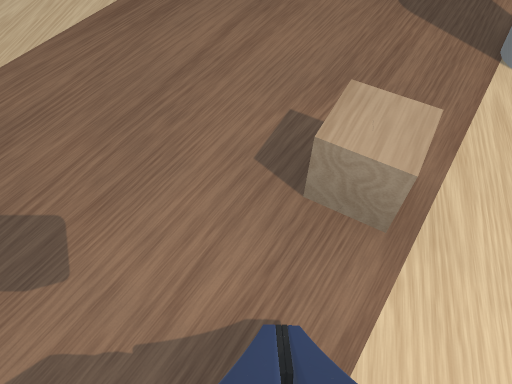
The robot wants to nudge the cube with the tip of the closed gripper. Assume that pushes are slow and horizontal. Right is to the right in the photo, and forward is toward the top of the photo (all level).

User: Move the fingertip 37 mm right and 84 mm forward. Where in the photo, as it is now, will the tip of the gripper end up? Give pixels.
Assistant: (344, 172)

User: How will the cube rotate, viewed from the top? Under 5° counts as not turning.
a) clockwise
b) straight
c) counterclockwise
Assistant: a
